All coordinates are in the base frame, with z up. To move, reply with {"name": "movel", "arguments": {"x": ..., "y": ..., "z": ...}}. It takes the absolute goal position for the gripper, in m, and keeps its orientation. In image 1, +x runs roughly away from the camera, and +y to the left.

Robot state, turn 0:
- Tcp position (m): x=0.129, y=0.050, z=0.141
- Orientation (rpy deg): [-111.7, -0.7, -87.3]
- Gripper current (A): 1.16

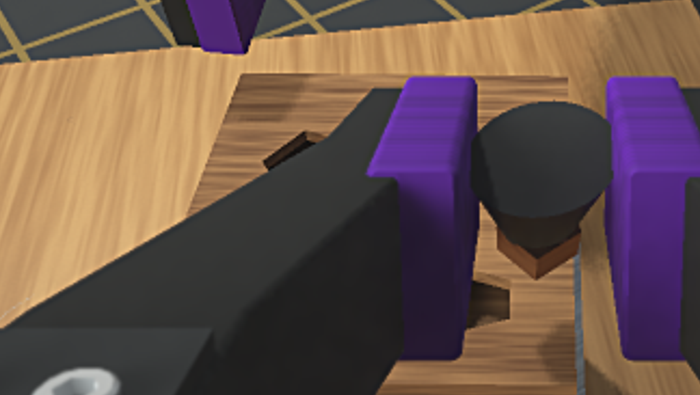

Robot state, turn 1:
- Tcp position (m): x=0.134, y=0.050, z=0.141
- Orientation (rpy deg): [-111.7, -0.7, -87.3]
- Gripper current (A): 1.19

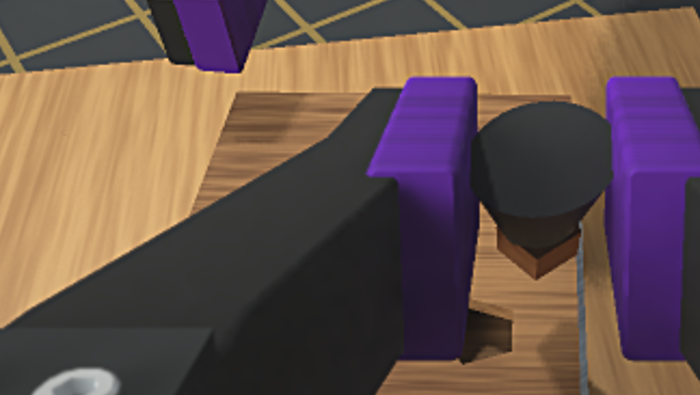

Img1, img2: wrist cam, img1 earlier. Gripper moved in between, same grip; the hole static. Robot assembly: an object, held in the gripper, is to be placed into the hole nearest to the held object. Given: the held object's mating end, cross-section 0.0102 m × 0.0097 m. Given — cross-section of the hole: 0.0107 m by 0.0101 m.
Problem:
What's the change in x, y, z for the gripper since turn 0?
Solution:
x=0.005, y=0.000, z=0.000
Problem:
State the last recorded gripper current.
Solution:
1.19 A
